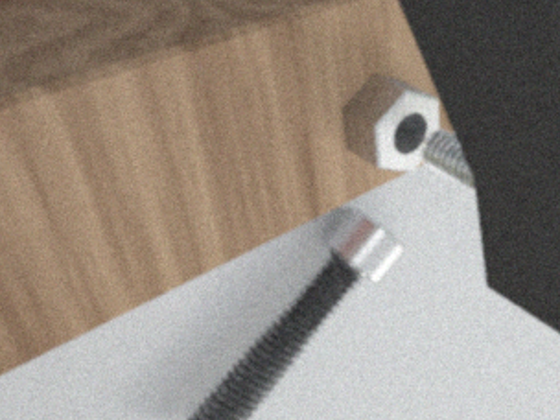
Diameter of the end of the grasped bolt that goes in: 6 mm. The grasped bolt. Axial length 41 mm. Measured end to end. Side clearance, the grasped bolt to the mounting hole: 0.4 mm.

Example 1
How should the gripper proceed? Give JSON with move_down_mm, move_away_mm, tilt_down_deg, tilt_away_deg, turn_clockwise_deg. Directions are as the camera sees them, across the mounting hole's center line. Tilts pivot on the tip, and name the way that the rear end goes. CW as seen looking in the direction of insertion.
{"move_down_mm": 0.1, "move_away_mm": -0.2, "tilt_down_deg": 0, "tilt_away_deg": 0, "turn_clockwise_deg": 0}
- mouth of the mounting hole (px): [410, 133]
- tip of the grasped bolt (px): [434, 146]
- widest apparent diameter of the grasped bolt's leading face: 39 px
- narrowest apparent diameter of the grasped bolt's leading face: 25 px
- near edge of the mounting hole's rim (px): [396, 126]
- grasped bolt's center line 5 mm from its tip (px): [458, 160]
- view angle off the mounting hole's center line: 49°
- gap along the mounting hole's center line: 5 mm
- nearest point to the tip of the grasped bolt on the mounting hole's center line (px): [433, 146]
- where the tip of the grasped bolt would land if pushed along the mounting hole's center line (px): [411, 133]
